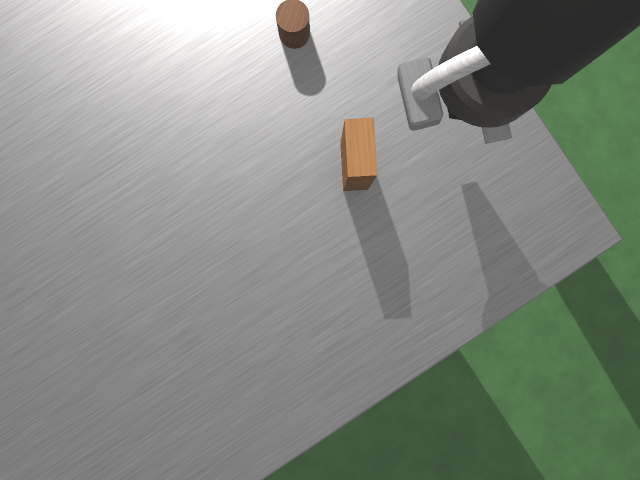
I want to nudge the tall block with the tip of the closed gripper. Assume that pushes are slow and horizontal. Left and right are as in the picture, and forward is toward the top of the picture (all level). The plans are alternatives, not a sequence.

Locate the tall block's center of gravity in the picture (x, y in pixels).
[357, 157]

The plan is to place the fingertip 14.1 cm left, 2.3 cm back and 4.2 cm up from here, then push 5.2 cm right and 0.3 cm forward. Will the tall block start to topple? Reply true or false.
true

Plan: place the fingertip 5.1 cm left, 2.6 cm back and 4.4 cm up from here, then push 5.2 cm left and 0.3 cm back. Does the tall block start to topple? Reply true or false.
true

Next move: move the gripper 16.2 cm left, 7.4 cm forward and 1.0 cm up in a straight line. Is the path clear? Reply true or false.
true

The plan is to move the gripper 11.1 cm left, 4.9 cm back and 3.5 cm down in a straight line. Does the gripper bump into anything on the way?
Yes.

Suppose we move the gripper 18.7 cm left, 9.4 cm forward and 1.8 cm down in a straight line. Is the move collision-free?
No
